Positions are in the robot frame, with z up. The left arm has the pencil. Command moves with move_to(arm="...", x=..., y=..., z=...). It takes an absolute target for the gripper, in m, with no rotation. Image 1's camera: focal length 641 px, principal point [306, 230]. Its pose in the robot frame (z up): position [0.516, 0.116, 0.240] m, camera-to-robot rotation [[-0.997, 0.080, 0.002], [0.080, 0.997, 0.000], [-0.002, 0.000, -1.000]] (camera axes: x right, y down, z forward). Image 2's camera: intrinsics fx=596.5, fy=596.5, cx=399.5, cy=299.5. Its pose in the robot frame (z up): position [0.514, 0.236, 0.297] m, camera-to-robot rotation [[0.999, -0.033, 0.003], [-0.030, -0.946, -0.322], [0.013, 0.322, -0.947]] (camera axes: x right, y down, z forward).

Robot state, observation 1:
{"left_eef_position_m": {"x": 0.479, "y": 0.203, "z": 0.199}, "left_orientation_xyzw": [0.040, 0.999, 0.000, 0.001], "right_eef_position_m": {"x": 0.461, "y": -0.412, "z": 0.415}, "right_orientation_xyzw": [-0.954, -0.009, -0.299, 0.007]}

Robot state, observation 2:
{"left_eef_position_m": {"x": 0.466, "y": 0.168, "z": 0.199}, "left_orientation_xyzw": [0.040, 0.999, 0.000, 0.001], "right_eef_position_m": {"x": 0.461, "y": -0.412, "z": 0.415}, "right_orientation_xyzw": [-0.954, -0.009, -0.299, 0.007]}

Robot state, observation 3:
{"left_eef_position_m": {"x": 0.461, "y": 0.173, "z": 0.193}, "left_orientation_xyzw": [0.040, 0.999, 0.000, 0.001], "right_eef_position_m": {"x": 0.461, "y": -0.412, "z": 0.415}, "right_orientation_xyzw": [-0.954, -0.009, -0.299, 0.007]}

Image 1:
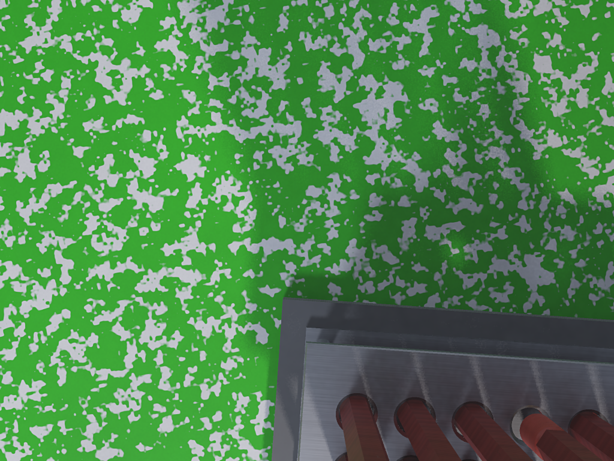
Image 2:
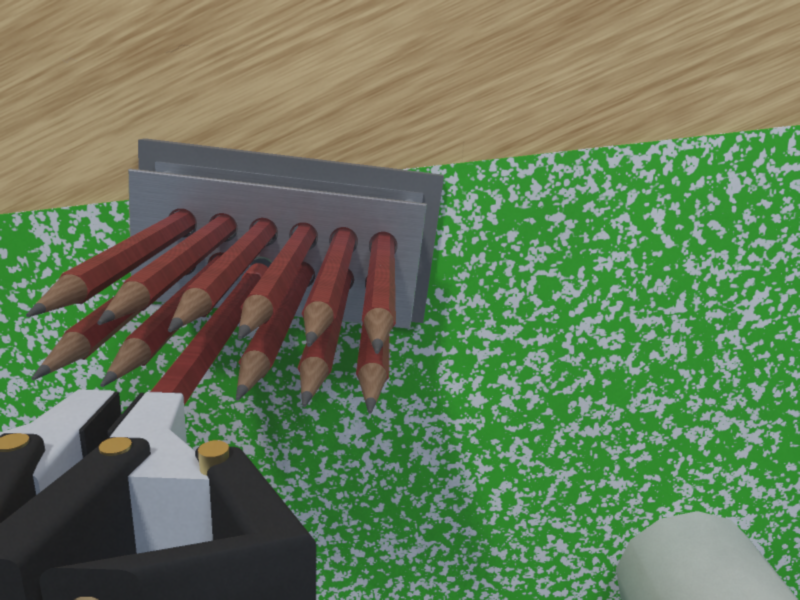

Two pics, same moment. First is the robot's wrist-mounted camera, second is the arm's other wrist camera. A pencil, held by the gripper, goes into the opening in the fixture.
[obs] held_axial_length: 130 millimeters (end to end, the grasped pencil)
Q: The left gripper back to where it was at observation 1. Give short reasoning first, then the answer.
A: Now at {"x": 0.461, "y": 0.173, "z": 0.193}
Move by {"x": 0.018, "y": 0.030, "z": 0.006}
x: 0.461 + 0.018 = 0.479
y: 0.173 + 0.030 = 0.203
z: 0.193 + 0.006 = 0.199
Answer: move_to(arm="left", x=0.479, y=0.203, z=0.199)

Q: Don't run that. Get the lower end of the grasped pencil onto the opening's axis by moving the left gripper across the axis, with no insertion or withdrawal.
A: move_to(arm="left", x=0.461, y=0.173, z=0.193)

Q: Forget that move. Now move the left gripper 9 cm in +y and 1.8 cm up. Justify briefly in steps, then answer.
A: Now at {"x": 0.461, "y": 0.173, "z": 0.193}
Move by {"x": 0.000, "y": 0.090, "z": 0.018}
x: 0.461 + 0.000 = 0.461
y: 0.173 + 0.090 = 0.263
z: 0.193 + 0.018 = 0.211
Answer: move_to(arm="left", x=0.461, y=0.263, z=0.211)

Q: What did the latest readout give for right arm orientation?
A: [-0.954, -0.009, -0.299, 0.007]
